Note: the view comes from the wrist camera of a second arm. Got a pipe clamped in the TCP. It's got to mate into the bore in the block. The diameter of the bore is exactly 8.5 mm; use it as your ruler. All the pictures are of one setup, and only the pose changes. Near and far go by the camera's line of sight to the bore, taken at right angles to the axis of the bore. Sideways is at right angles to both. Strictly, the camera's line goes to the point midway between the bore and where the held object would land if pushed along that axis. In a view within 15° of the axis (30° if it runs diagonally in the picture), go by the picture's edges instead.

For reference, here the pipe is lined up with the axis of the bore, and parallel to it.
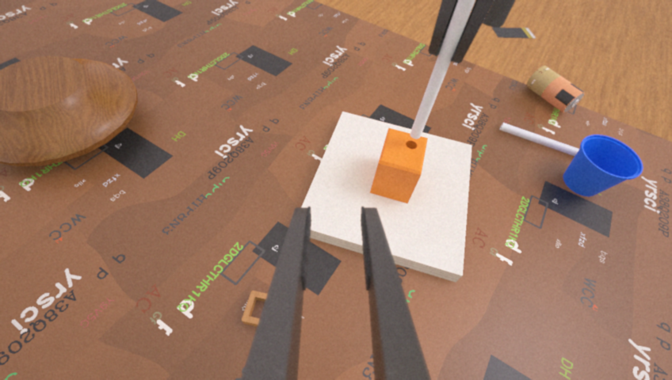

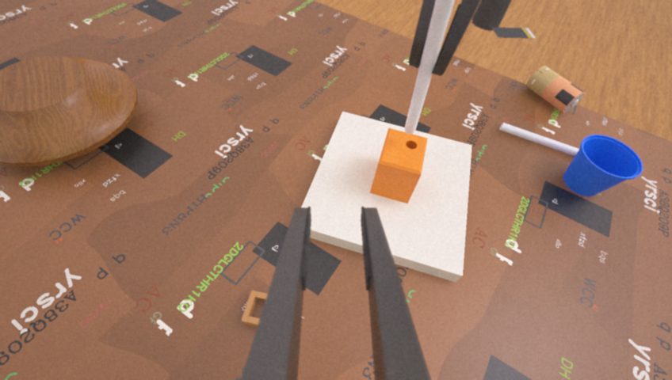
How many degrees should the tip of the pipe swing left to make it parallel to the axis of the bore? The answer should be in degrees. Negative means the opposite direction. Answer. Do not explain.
2
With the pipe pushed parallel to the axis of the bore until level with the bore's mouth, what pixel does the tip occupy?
(405, 142)
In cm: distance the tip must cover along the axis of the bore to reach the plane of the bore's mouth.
1.33 cm

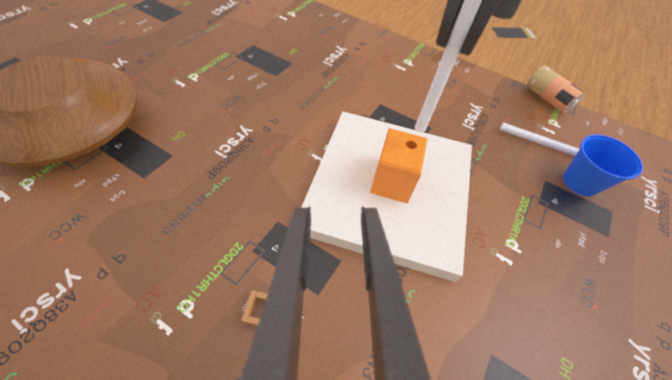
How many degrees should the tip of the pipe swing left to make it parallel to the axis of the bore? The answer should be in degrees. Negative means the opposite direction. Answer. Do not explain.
-1
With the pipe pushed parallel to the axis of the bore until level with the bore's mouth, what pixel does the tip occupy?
(413, 145)
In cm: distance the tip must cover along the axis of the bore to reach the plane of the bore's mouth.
1.69 cm

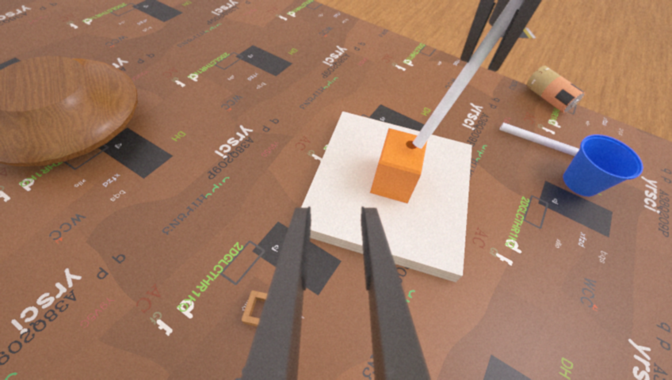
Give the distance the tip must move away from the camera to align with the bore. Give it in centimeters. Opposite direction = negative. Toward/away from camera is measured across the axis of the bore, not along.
0.57
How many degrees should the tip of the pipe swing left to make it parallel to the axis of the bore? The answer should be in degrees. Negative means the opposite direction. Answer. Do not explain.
-13
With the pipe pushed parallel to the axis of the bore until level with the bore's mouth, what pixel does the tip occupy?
(414, 151)
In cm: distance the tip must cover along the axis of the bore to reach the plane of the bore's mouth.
0.71 cm

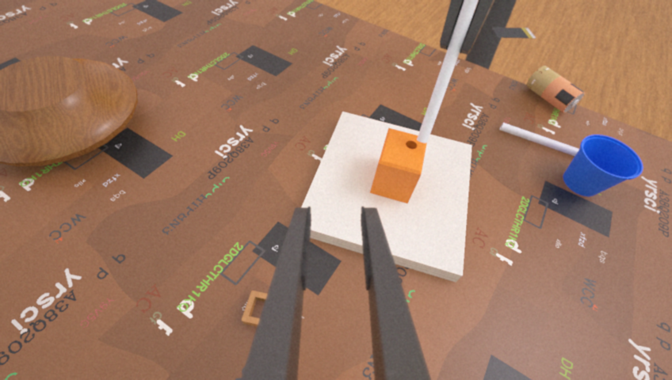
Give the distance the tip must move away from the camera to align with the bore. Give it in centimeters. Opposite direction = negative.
0.02
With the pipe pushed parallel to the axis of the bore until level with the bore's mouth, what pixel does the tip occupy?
(419, 147)
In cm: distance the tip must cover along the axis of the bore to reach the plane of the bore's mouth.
0.70 cm

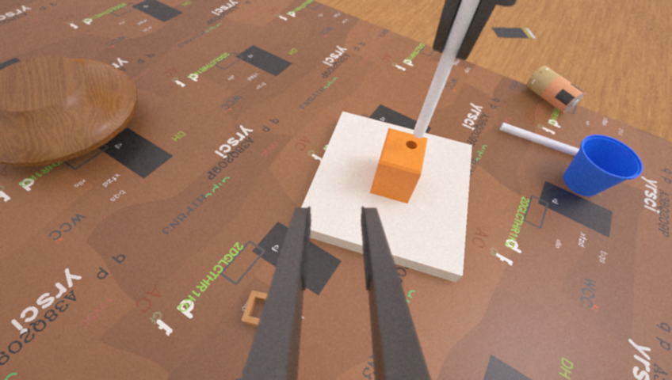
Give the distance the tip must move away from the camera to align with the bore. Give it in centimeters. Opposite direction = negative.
0.33
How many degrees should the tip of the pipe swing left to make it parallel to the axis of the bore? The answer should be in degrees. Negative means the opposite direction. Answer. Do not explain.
0
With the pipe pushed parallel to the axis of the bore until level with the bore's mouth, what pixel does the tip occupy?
(412, 148)
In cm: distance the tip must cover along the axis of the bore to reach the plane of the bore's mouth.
1.47 cm

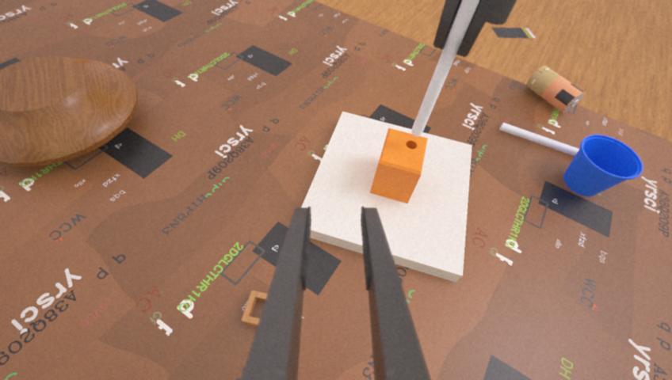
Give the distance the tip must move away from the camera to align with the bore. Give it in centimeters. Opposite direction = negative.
0.24
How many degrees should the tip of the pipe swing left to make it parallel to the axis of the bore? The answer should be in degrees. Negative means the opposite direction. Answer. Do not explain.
-1
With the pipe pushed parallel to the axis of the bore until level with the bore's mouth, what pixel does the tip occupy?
(410, 147)
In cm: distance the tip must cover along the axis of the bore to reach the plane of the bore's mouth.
1.45 cm

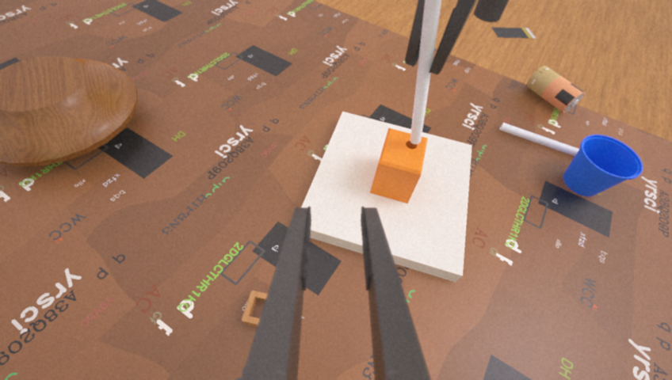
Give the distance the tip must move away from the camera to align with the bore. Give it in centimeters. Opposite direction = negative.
0.01
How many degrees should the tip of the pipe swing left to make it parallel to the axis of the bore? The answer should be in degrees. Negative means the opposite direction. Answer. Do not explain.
9
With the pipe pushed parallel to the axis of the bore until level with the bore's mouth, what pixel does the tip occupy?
(413, 145)
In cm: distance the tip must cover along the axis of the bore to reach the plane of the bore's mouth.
0.54 cm
